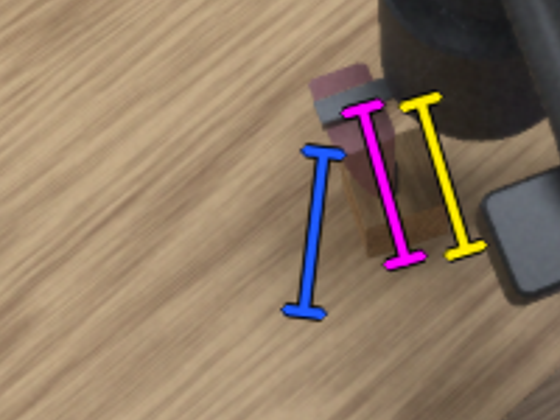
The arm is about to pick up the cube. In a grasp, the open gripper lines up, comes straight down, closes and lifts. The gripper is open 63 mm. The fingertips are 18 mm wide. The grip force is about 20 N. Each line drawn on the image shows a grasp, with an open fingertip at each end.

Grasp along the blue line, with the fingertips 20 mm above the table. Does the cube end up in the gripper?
No
